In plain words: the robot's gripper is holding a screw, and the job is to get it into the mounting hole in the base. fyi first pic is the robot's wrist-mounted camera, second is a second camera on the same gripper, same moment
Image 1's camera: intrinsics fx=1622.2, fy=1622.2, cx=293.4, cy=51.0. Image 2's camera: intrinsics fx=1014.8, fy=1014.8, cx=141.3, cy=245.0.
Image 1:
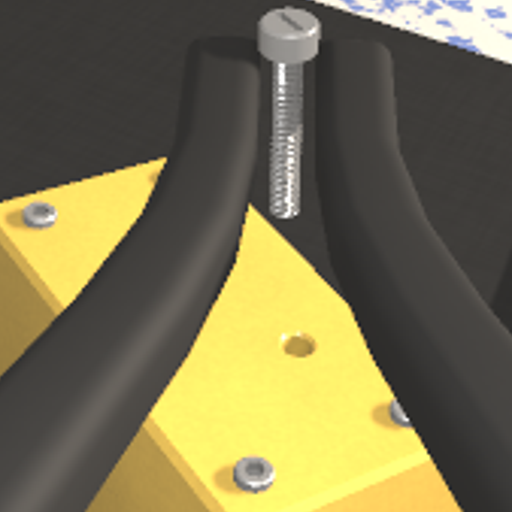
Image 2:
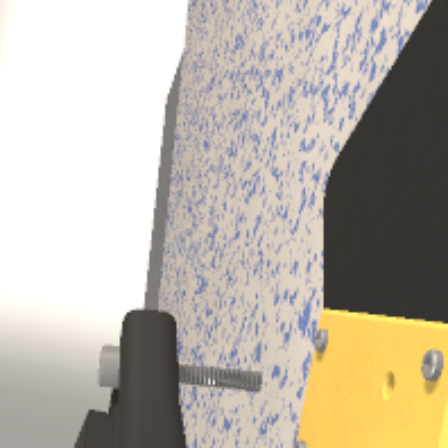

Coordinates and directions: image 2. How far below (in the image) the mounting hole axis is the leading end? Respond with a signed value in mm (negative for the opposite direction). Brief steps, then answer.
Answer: Leading end at [260, 382], mounting hole at [388, 386]
Gap along the axis ≈ 17.4 mm
Pushed straight in, it lands at [379, 405]
Its miss has a component of 20.5 px down in the image
Scale that way ≈ 7.22 px/mm
Offset = 20.5 / 7.22 = 2.8 mm
So: 2.8

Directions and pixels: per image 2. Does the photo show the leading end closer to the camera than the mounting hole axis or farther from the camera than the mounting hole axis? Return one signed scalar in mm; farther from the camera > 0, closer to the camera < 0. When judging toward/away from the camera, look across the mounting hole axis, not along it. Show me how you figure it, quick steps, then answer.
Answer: Image 2: leading end at [260, 382], mounting hole at [388, 386]
Image 1: leading end at [284, 210], mounting hole at [297, 344]
Let g be the gap along the axis, d the offset away from image 2's camera, and s the offset downward in image 2
s ≈ 2.8 mm
In image 2 it looks 17.0 mm out along the axis: 0.93 g + 0.37 d = 17.0
In image 1 it looks -3.6 mm across the axis (right is positive): -0.69 d - 0.72 s = -3.6
Solving: g = 17.4 mm, d = 2.3 mm
So: 2.3

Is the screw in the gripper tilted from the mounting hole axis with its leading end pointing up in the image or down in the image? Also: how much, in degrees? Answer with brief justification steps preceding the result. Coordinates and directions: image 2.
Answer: Leading end at [260, 382]
20 mm back along its center line: [116, 367]
If it were straight, that would be at [119, 355]
The difference has a component of 12.4 px down in the image
At about 7.39 px/mm, that's 12.4 / 7.39 = 1.7 mm
Its tail end leans asin(1.7 / 20) = 5° that way, so its leading end points up in the image
So: up, 5°

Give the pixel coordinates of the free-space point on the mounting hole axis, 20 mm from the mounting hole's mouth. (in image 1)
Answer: [322, 193]

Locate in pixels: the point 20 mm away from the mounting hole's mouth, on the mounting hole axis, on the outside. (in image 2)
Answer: [249, 359]

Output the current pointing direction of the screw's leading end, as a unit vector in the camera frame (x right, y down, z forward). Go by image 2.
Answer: [0.99, 0.11, 0.07]

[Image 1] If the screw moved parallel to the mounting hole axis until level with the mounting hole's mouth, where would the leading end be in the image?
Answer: [264, 340]

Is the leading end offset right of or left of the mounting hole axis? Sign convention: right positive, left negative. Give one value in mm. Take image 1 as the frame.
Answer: -3.6

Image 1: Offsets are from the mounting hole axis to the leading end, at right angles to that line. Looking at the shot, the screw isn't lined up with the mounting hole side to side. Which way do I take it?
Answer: Right
